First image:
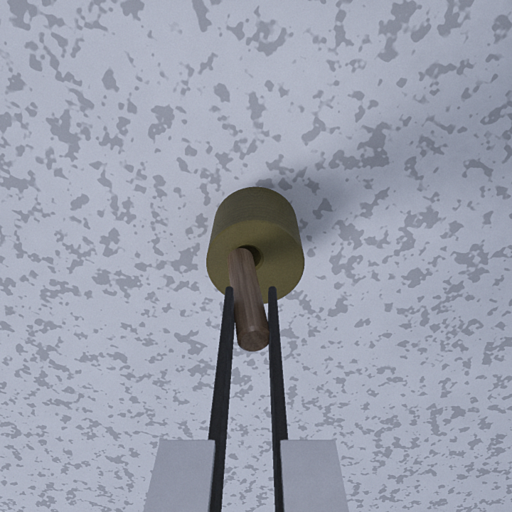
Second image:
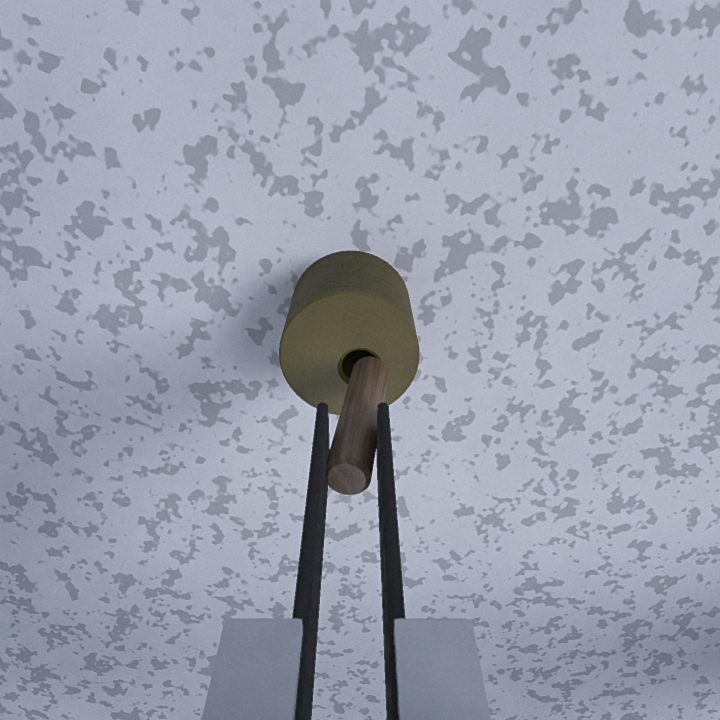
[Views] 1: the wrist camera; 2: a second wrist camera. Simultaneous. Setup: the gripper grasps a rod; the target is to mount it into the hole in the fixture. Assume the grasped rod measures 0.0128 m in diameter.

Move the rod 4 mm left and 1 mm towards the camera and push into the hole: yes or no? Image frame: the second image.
No. Tilt the rod's back end 7.0° right, pivoting on its tip. Then make that move, and guide it straight in.
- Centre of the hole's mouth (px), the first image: (247, 258)
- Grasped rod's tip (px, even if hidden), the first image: (239, 258)
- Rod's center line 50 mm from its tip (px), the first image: (251, 322)
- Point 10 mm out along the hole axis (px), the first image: (247, 269)
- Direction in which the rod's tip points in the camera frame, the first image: [-0.12, -0.50, 0.86]
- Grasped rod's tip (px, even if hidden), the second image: (370, 371)
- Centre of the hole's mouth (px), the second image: (360, 367)
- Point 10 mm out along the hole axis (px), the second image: (360, 381)
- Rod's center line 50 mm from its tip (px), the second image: (352, 455)
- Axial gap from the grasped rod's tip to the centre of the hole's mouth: 1 mm
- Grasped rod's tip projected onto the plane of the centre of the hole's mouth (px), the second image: (370, 370)
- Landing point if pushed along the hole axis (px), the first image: (239, 257)
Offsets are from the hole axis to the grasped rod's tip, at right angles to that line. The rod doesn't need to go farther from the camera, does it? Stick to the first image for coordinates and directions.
Yes, it does.
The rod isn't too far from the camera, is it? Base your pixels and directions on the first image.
No, it isn't.
